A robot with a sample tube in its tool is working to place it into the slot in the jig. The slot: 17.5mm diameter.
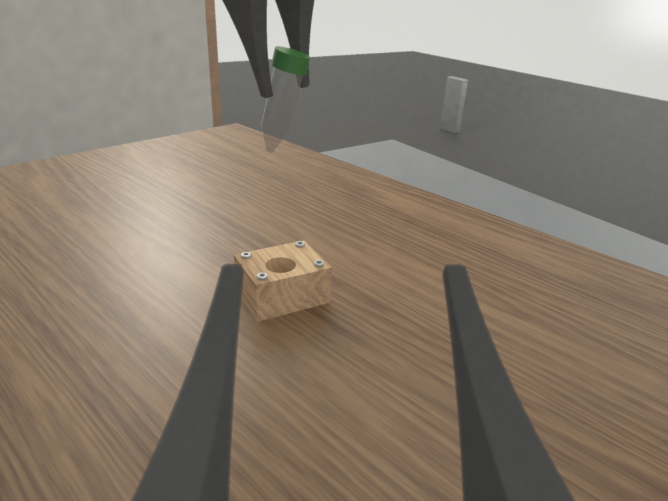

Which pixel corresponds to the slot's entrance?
[280, 264]

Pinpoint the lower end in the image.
[269, 151]

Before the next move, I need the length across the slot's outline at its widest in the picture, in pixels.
31 px

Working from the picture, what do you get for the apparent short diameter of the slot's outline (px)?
15 px

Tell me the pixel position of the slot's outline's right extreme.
[296, 264]

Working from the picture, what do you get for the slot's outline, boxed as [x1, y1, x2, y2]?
[264, 257, 296, 272]

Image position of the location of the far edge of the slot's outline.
[280, 257]

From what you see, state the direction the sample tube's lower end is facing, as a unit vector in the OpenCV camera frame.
[-0.28, 0.84, 0.47]

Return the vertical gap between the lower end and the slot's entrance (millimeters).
66 mm

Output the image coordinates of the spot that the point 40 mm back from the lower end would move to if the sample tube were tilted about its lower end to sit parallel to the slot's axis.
[268, 68]

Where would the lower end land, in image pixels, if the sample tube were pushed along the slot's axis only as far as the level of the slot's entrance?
[271, 263]

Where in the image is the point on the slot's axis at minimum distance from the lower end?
[279, 152]

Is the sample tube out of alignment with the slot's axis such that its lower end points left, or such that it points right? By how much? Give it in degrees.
left, 13°

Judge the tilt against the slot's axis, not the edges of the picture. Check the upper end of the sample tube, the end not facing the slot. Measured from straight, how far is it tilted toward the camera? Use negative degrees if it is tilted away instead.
3°

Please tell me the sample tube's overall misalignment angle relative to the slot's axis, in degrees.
14°
